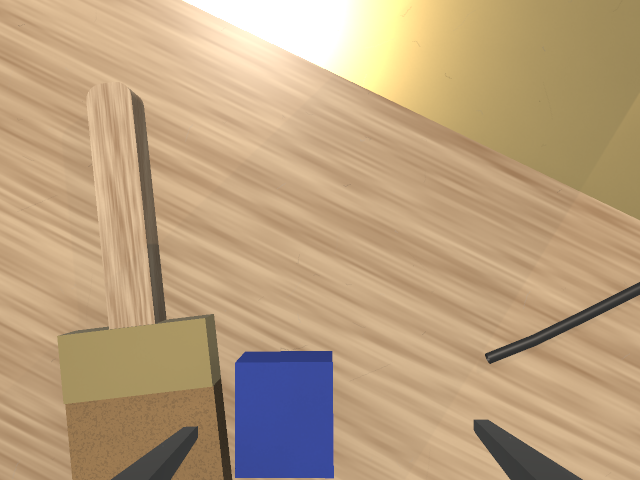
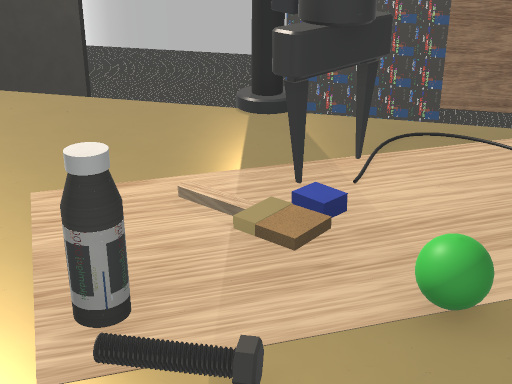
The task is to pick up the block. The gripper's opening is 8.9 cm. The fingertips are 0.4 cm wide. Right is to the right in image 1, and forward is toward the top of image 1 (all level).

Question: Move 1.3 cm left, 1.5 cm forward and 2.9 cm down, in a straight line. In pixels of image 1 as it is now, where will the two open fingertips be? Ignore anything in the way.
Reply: (186, 363) and (413, 357)

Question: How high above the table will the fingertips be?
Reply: 0.7 cm

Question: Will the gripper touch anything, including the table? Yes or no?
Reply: Yes

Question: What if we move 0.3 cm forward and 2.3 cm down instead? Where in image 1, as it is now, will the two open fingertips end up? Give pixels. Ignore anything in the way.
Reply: (216, 399) and (453, 393)
